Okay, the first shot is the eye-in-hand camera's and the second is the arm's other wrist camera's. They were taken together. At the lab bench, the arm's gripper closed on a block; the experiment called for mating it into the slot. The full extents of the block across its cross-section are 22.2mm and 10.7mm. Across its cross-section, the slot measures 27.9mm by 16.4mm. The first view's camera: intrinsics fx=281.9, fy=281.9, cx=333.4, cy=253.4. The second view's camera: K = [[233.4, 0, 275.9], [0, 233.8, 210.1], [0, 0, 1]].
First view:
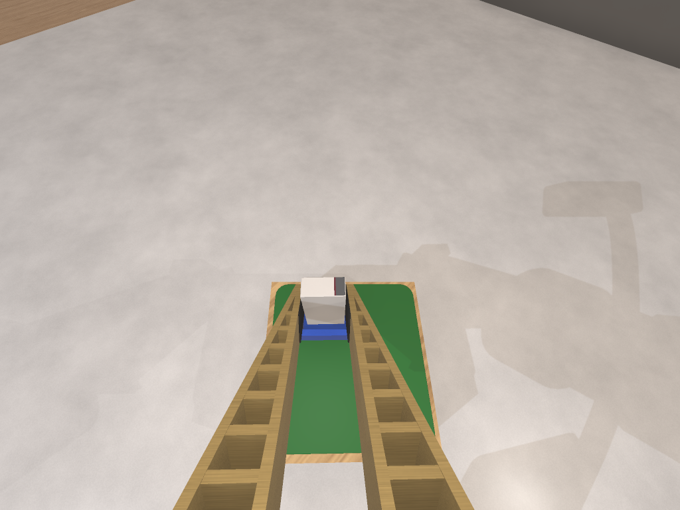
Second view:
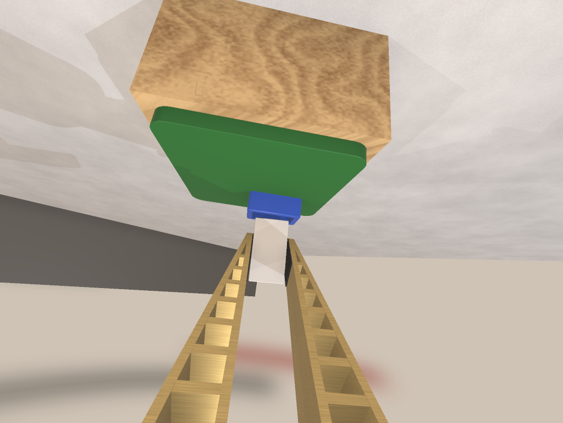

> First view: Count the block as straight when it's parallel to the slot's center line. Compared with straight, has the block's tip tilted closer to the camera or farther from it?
Closer to the camera.

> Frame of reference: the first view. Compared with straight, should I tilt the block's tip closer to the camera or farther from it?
Farther from the camera.

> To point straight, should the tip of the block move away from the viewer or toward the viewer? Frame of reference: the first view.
away

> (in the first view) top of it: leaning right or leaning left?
left

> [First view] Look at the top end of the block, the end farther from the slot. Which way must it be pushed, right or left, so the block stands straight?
Right
